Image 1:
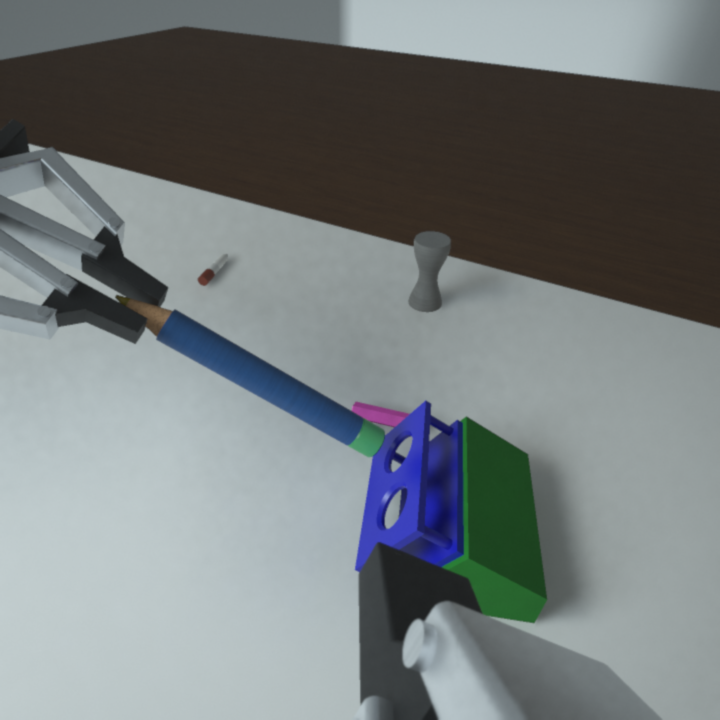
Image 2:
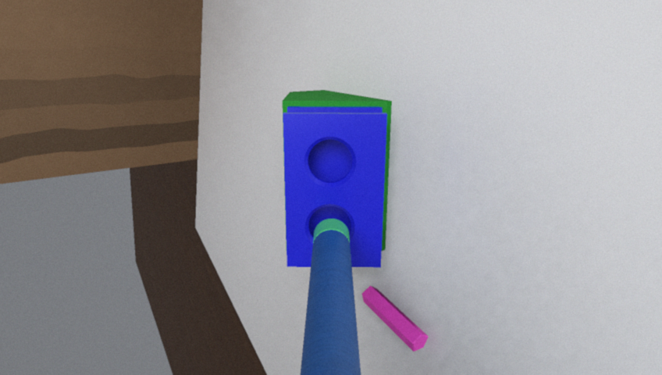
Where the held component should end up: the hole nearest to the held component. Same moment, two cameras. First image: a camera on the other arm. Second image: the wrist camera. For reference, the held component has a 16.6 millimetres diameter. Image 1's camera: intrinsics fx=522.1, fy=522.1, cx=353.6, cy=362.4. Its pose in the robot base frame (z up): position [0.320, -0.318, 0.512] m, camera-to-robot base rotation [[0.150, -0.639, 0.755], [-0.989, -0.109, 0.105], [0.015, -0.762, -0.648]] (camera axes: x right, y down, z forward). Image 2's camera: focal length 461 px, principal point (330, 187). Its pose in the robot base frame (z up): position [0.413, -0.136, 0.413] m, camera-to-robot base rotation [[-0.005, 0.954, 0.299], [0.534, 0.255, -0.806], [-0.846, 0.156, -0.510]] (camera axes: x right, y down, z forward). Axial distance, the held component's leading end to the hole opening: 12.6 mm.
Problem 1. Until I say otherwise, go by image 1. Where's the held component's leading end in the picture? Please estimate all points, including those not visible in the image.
(376, 443)
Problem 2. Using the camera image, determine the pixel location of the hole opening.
(397, 451)
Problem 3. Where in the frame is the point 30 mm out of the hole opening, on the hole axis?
(350, 424)
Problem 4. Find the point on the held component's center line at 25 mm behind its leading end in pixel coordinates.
(336, 421)
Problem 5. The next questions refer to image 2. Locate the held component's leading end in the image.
(331, 234)
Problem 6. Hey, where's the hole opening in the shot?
(329, 227)
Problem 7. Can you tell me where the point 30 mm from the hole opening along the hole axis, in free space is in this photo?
(329, 253)
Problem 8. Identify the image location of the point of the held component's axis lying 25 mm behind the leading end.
(331, 257)
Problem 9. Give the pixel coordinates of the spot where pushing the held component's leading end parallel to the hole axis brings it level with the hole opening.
(331, 224)
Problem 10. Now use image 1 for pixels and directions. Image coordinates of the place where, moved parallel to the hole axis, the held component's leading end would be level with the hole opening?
(396, 454)
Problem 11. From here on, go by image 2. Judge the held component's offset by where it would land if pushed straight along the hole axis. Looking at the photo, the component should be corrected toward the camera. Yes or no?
No
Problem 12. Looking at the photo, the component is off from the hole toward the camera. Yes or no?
Yes
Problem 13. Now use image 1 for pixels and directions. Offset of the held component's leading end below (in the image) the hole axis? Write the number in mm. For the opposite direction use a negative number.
1.8
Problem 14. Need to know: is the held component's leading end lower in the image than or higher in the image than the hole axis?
lower
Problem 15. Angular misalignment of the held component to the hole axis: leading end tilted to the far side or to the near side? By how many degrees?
0 deg
